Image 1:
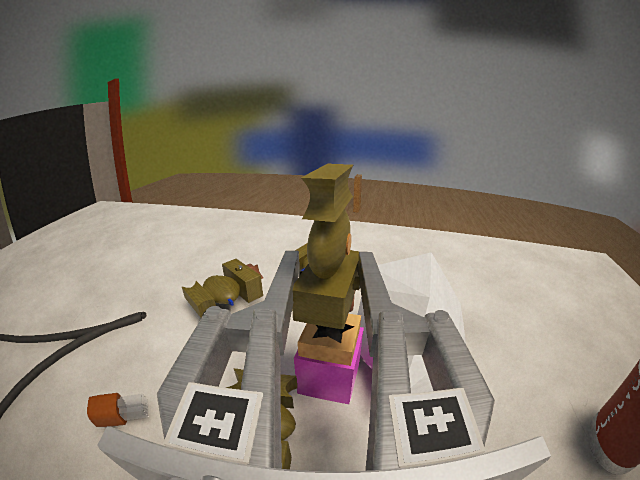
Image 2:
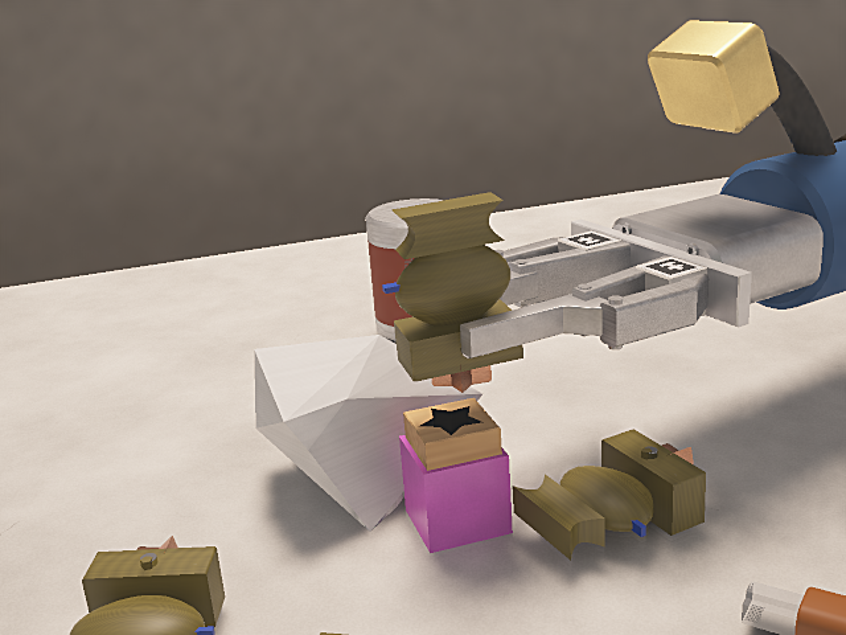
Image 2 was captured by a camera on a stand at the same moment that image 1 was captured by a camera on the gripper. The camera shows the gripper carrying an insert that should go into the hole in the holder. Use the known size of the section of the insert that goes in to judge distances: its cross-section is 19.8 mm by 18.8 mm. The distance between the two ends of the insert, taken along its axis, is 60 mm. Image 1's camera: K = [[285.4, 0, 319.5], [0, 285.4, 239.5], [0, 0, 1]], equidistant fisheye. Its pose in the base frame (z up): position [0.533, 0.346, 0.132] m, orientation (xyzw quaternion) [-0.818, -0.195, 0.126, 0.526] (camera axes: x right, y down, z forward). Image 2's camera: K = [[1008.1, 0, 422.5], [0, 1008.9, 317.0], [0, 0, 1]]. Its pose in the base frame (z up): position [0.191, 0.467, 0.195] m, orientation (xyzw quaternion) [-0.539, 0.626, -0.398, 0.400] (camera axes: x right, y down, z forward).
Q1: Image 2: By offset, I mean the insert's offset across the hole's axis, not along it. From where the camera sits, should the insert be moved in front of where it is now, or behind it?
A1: in front

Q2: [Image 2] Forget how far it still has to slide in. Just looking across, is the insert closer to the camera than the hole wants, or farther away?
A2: farther away

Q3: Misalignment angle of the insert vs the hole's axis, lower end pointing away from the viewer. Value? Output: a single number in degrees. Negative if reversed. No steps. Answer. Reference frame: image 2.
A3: 1

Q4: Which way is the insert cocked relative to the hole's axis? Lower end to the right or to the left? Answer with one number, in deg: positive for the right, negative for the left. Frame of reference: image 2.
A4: 1

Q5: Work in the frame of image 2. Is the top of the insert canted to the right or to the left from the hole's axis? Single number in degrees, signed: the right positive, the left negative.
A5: -1

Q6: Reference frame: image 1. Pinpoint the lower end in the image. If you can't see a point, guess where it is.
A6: x=329, y=312

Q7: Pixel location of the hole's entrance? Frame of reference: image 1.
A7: x=331, y=327

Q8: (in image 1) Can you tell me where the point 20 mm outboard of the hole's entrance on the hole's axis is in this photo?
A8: x=332, y=293

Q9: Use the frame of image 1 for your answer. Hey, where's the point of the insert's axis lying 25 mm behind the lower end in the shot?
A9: x=330, y=260

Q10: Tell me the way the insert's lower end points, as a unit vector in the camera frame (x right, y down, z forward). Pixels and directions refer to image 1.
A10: [0.01, 0.92, 0.39]

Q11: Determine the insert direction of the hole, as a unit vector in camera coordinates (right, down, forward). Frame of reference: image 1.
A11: [0.00, 0.91, 0.41]

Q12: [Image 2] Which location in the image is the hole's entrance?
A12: x=450, y=419

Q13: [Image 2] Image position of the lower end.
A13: x=461, y=379

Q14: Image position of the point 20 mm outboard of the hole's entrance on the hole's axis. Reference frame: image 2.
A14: x=447, y=365

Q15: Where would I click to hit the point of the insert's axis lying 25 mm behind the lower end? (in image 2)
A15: x=455, y=310

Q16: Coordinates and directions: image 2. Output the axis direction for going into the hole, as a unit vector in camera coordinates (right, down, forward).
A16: [0.07, 0.93, 0.36]

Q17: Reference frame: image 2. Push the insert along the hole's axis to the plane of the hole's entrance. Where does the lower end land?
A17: x=464, y=416

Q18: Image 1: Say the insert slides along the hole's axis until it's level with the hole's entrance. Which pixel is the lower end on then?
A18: x=329, y=334

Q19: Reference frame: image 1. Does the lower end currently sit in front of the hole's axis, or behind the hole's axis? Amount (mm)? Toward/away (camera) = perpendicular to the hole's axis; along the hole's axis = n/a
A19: 4.8 mm in front

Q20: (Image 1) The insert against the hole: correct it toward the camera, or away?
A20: away

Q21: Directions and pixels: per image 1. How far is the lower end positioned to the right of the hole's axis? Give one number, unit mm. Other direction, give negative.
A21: -0.9

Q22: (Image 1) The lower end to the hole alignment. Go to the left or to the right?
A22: right
